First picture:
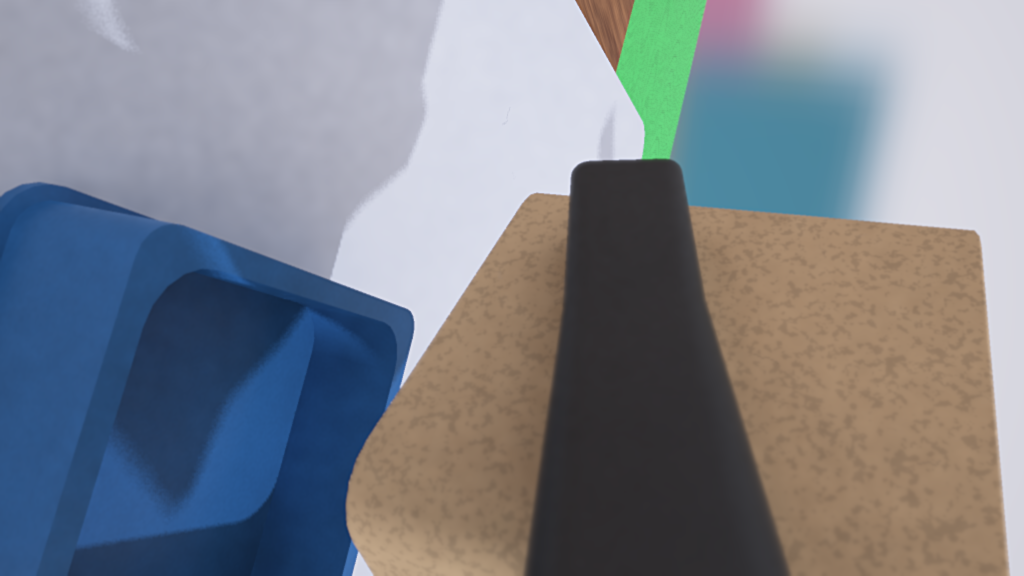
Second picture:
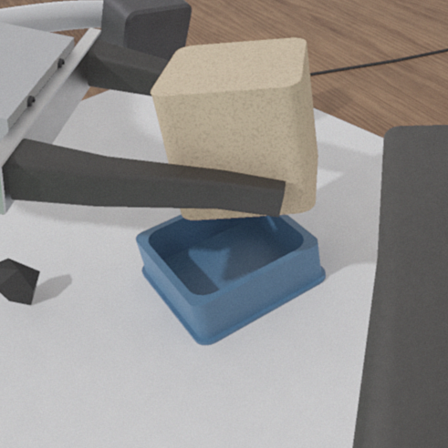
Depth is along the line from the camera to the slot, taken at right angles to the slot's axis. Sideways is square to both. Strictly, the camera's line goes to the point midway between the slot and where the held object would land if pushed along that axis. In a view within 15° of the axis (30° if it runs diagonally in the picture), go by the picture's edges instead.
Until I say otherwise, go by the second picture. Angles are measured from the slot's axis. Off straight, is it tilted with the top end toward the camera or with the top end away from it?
Top away
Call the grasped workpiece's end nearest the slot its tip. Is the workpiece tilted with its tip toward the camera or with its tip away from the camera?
It's tilted 4° with its tip toward the camera.
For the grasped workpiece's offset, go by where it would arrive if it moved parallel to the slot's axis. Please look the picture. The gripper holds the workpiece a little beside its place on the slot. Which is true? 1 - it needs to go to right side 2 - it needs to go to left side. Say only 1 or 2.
2
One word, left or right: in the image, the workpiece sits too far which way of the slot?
right
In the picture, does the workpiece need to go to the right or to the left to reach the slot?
It needs to go to the left.
